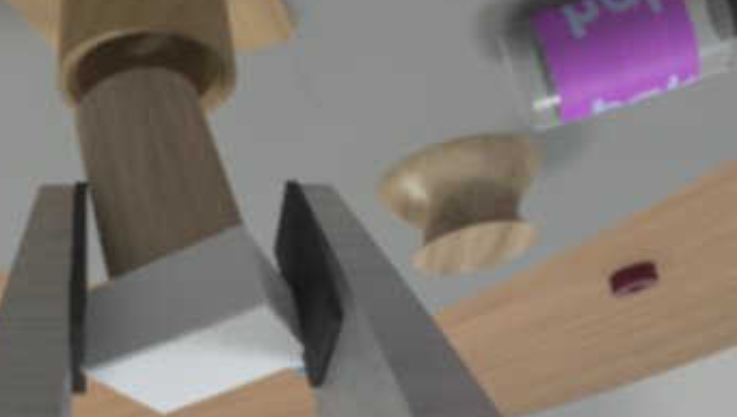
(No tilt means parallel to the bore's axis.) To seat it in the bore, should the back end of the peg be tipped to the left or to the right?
left

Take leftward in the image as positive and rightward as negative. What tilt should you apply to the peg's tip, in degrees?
-11°

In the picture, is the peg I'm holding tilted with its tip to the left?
Yes

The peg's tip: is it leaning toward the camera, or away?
away

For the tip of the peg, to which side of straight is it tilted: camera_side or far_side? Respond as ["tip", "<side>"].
["tip", "far_side"]

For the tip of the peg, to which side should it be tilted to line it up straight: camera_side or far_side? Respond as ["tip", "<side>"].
["tip", "camera_side"]

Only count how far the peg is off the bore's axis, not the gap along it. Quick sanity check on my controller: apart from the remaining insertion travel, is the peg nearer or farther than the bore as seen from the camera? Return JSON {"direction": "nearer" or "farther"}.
{"direction": "farther"}

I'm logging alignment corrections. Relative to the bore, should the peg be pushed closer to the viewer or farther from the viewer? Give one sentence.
It should be pushed closer to the viewer.

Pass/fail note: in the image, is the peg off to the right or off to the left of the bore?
Off to the left
